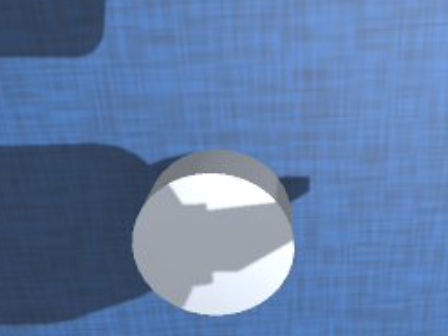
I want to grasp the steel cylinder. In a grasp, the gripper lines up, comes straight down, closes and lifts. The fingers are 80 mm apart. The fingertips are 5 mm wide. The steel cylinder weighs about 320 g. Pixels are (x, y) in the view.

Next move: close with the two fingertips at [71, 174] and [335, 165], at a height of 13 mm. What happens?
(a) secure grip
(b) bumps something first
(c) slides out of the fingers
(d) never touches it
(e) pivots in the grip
c
